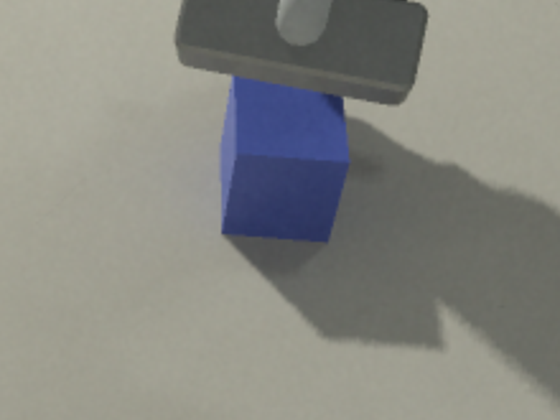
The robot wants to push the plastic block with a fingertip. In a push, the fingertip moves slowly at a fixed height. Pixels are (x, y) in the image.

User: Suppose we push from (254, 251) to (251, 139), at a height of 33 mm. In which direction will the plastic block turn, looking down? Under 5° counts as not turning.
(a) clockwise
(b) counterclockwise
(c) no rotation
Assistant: a
